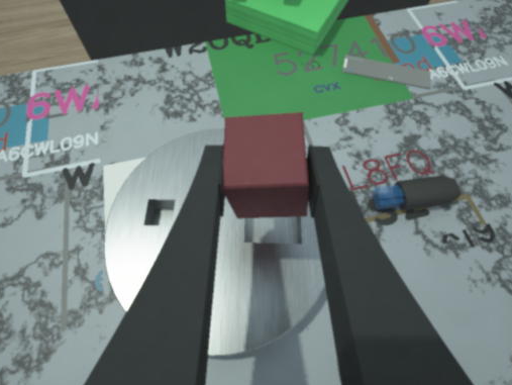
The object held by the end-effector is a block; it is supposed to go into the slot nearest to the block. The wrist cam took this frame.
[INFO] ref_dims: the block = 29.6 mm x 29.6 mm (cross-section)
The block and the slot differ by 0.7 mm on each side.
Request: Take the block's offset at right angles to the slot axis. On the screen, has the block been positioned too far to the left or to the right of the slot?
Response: It has been positioned too far to the left.
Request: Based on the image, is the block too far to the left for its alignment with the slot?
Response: Yes
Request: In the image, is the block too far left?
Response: Yes
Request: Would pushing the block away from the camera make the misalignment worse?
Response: No
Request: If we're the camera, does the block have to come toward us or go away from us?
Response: away from us
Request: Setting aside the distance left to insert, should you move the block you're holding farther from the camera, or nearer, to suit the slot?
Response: Farther
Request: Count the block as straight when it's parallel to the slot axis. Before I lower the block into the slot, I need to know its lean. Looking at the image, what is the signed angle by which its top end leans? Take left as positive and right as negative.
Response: 7°
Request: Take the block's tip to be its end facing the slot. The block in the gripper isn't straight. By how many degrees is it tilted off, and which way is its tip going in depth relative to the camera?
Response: 3°, tip away from the camera
